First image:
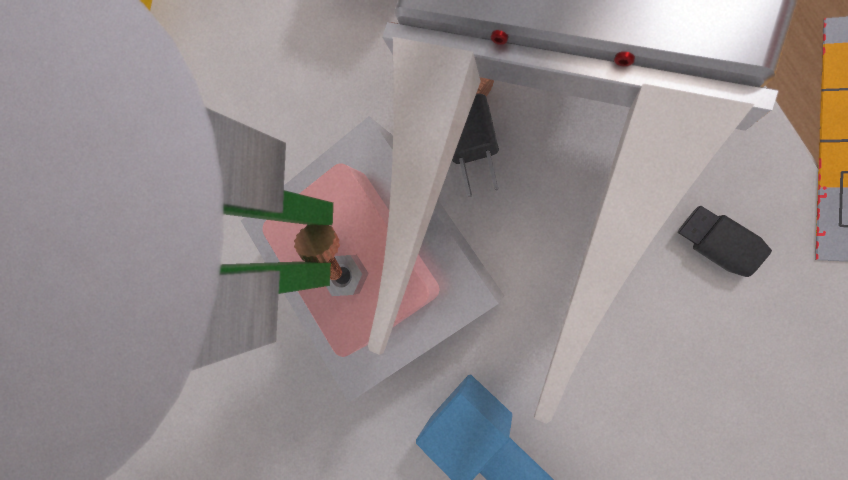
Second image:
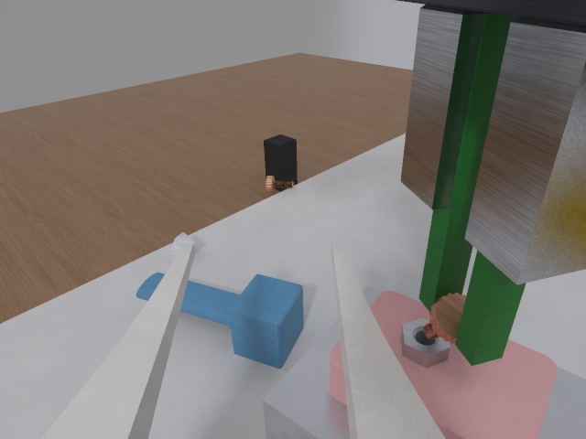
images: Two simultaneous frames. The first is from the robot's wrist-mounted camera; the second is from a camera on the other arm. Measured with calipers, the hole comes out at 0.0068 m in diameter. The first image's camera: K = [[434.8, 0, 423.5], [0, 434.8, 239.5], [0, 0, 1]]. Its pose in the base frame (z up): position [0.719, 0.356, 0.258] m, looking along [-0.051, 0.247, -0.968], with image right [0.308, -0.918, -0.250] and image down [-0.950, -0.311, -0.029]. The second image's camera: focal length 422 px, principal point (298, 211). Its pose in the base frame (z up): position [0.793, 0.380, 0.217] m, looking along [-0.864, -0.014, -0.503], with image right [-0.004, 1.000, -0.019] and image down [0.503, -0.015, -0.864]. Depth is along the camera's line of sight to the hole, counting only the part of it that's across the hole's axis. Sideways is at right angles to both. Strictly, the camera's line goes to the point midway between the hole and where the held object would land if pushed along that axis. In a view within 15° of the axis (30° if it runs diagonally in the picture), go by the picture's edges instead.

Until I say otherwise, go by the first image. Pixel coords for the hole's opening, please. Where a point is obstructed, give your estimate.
(341, 275)
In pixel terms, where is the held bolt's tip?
(334, 273)
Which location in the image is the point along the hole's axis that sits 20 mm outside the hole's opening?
(315, 278)
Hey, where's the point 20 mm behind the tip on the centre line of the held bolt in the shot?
(317, 243)
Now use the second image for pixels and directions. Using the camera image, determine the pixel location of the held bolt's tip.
(431, 331)
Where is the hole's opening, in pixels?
(425, 335)
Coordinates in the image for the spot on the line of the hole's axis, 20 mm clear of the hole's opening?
(433, 292)
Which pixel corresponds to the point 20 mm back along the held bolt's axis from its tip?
(454, 318)
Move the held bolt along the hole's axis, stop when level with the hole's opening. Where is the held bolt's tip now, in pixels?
(430, 336)
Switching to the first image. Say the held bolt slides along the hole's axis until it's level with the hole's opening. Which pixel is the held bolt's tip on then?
(338, 273)
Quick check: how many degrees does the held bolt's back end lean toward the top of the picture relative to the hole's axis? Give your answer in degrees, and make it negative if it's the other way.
32
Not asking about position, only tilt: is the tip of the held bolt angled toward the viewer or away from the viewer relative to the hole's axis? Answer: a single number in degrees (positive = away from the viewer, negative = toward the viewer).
9
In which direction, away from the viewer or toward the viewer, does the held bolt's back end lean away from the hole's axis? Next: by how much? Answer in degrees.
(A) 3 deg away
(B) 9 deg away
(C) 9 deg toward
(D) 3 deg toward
C
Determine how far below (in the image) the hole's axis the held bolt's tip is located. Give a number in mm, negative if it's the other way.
-1
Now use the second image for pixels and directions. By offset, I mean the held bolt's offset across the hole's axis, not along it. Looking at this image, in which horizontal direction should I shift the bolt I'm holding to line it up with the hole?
To the left.
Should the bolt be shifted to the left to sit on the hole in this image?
Yes
